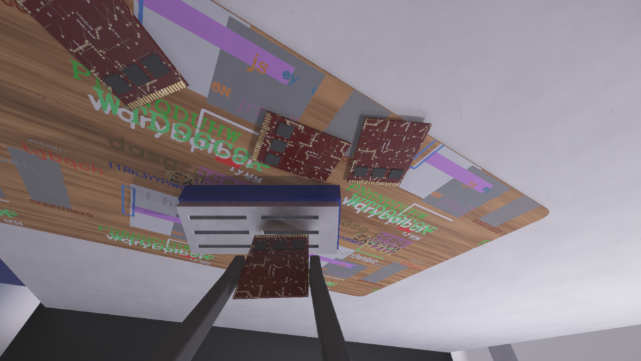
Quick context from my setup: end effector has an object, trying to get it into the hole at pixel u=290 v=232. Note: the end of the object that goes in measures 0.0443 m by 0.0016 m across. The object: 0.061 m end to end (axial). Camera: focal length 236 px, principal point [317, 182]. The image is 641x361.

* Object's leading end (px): [281, 235]
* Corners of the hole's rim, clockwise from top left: [262, 230], [318, 230], [318, 234], [263, 234]
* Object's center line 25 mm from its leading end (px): [278, 255]
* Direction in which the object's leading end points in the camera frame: [-0.03, -0.39, 0.92]
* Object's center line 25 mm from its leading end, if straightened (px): [277, 257]
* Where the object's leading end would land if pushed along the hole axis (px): [282, 233]

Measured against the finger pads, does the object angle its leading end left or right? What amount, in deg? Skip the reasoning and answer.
2 degrees left

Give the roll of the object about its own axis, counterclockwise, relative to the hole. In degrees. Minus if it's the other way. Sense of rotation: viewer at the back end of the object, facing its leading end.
0

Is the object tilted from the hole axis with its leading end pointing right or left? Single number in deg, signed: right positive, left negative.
-1

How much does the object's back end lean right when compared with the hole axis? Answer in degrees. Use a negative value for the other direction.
+1
